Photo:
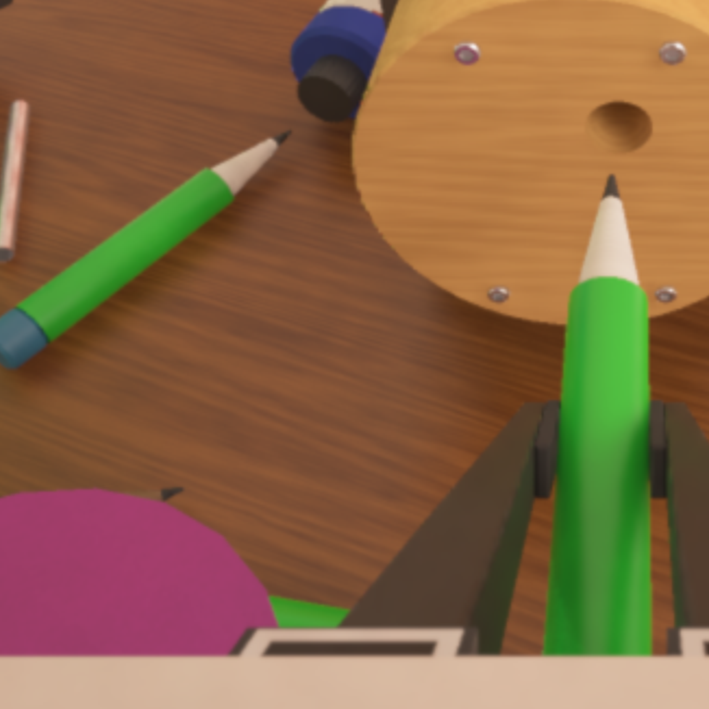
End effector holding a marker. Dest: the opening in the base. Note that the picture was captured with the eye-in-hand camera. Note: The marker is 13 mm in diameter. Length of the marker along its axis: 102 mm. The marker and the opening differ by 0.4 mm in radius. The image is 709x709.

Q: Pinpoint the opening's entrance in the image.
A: [618, 127]

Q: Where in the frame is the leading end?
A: [611, 176]

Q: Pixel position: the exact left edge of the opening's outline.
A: [584, 127]

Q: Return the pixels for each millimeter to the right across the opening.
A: 5.0

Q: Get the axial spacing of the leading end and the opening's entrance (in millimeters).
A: 16

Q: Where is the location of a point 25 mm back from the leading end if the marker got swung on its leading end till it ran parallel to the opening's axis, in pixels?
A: [608, 278]

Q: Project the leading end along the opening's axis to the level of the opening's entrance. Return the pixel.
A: [613, 123]

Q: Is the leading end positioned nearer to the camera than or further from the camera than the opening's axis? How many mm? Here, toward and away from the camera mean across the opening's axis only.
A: 1 mm nearer

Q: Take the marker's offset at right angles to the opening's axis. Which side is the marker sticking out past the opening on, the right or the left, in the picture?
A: left
